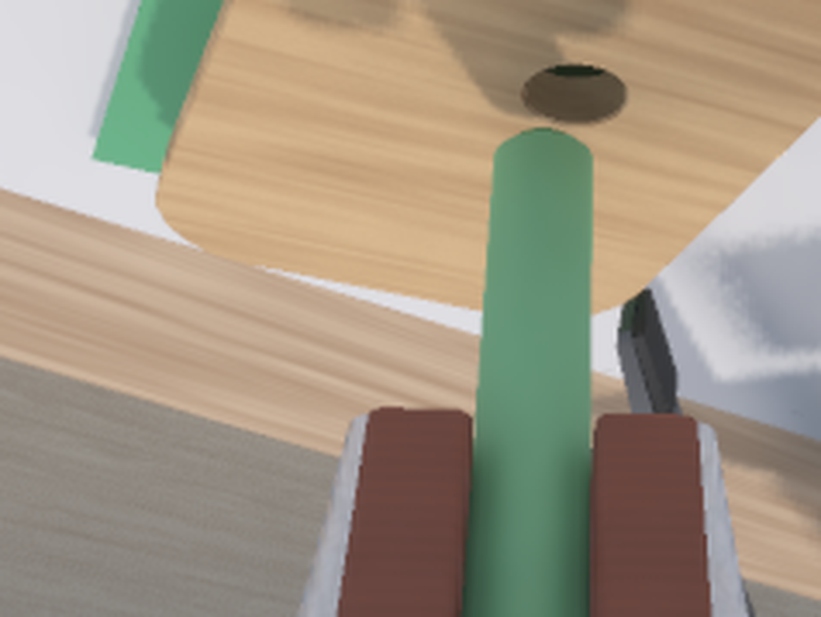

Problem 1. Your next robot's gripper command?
Tilt the grasped peg's rear end 2° further from the camera, pivoting on its tip. Move the grasped peg 4 mm to the right and 3 mm nearer to the camera. Then slide it straight in.
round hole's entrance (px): (575, 96)
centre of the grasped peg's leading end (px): (543, 147)
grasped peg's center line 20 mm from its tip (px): (537, 306)
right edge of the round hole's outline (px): (626, 97)
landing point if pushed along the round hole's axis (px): (545, 109)
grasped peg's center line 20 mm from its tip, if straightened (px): (537, 309)
